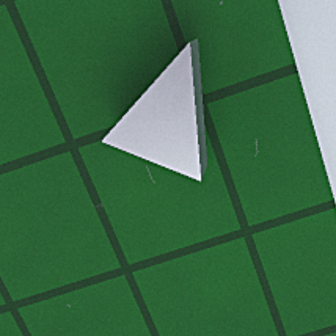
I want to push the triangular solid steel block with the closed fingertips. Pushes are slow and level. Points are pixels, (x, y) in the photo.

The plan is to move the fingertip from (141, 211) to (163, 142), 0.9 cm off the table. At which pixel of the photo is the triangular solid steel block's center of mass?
(169, 117)

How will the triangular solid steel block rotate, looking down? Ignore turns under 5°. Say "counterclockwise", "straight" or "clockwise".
straight
